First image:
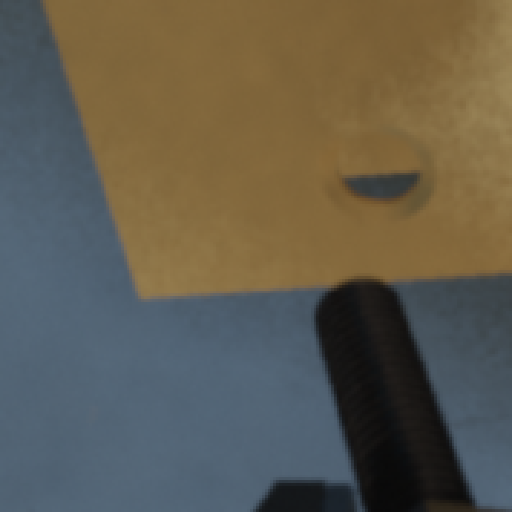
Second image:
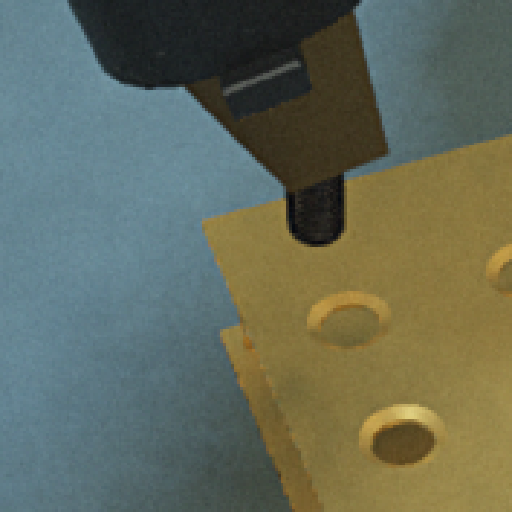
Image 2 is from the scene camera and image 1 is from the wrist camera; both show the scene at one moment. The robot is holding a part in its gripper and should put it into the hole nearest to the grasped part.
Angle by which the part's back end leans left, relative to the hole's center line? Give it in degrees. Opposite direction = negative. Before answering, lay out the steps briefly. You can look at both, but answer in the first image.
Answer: Leading end at (357, 312)
20 mm back along its center line: (396, 435)
If it were straight, that would be at (333, 444)
The difference has a component of 60.2 px right
At about 10.48 px/mm, that's 60.2 / 10.48 = 5.7 mm
Its back end leans asin(5.7 / 20) = 17° that way, so its leading end points left
Answer: -17
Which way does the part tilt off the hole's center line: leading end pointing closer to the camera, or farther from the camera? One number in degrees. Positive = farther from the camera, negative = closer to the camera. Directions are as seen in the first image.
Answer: 5
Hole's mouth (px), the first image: (377, 174)
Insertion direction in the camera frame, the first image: [0.03, -0.54, 0.84]
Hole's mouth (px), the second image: (349, 320)
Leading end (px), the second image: (316, 223)
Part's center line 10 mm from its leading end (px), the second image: (315, 190)
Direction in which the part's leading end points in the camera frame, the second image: [0.03, 0.51, 0.86]
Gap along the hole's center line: 22.7 mm
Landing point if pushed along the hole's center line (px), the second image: (330, 324)
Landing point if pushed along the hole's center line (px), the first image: (378, 196)
